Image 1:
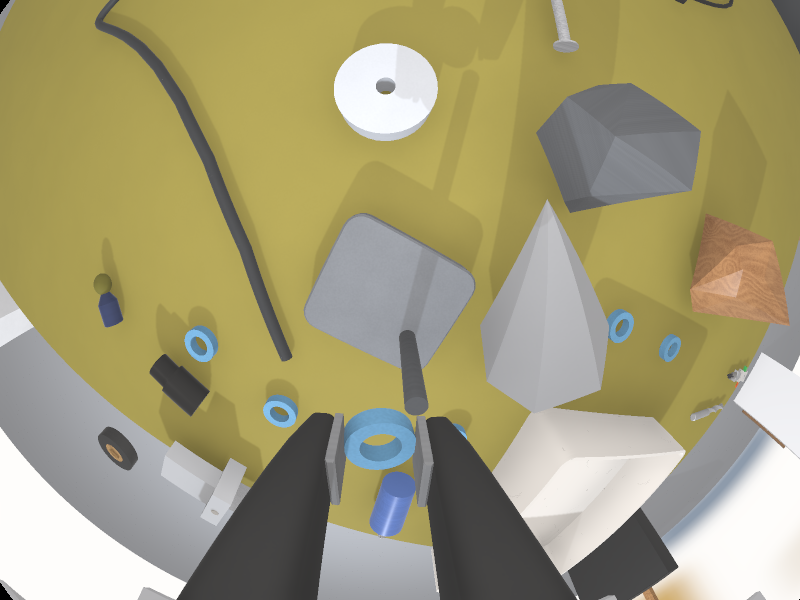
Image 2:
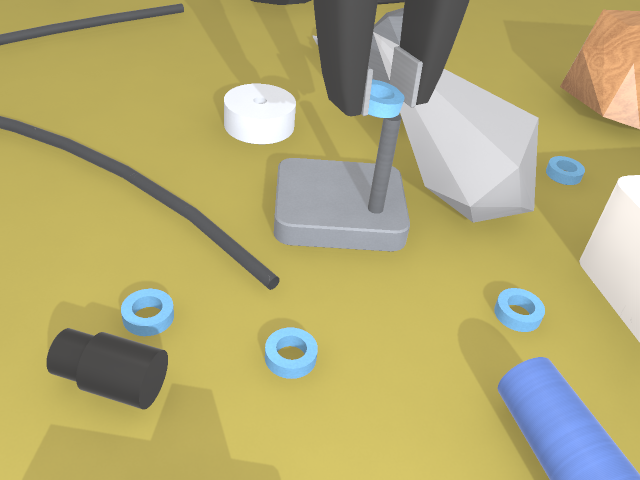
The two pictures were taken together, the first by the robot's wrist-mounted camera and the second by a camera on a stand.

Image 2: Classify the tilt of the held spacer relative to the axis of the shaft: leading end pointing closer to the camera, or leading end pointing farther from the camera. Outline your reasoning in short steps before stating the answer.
If it were straight, the held spacer would be seen about 62° from end-on
It's seen about 64° from end-on
Its tail end leans 64 - 62 = 2° farther from the camera, so its leading end points closer to the camera
Answer: Closer

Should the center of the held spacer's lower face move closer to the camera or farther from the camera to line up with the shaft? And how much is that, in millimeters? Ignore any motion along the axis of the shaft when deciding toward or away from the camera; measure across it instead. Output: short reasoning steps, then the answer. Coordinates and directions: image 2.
Image 2: leading end at [376, 105], shaft at [392, 116]
Image 1: leading end at [378, 432], shaft at [416, 406]
Let g be the gap along the axis, d the offset away from image 2's camera, and s the offset to the right in image 2
s ≈ -6.7 mm
In image 2 it looks 2.9 mm out along the axis: 0.88 g + 0.48 d + 0.01 s = 2.9
In image 1 it looks 5.6 mm out along the axis: 0.63 g - 0.54 d + 0.56 s = 5.6
Solving: g = 7.8 mm, d = -8.2 mm
Answer: Farther, 8.2 mm

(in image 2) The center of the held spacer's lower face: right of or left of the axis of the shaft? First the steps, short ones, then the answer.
Leading end at [376, 105], shaft at [392, 116]
Gap along the axis ≈ 7.9 mm
Pushed straight on, it lands at [372, 124]
Its miss has a component of 18.1 px left
Scale that way ≈ 2.69 px/mm
Offset = 18.1 / 2.69 = 6.7 mm
Answer: Left
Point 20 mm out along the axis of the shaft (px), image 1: [423, 460]
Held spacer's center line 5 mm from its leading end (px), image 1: [380, 446]
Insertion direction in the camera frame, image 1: [-0.05, -0.32, 0.95]
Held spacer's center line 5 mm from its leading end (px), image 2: [380, 93]
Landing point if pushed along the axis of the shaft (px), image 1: [378, 413]
